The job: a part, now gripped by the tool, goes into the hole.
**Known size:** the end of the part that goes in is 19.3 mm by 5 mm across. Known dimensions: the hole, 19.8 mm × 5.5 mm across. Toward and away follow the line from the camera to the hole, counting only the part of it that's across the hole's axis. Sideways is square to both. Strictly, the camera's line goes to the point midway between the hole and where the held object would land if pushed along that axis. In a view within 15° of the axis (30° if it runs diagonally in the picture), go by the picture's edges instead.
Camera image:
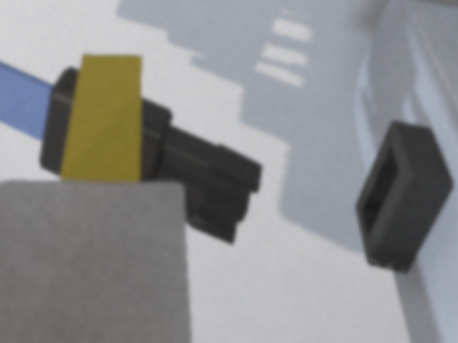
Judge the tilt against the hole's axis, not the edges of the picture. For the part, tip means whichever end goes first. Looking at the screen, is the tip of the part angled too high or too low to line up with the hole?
Too low
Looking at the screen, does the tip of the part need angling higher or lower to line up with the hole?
Higher
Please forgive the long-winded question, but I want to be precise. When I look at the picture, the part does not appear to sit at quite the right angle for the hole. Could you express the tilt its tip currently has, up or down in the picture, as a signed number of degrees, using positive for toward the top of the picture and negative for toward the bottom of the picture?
-11°
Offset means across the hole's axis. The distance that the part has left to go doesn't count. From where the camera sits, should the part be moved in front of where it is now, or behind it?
behind
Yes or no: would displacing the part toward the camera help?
No
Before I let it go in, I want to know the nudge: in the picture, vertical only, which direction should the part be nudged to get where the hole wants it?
Up
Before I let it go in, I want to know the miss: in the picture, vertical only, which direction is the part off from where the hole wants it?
Down
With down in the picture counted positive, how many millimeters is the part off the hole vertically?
6.9 mm
